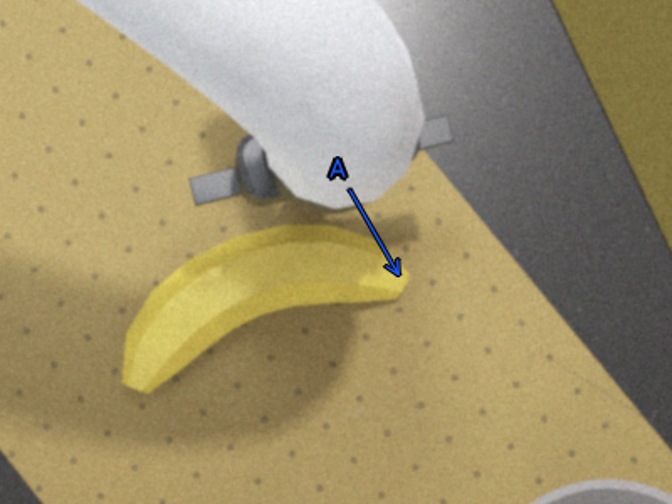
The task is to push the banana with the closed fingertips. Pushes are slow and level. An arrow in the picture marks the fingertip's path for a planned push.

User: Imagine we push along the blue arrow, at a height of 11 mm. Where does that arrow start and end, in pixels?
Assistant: From [349, 190] to [398, 274]

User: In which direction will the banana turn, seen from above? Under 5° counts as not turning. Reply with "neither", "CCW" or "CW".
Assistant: CW
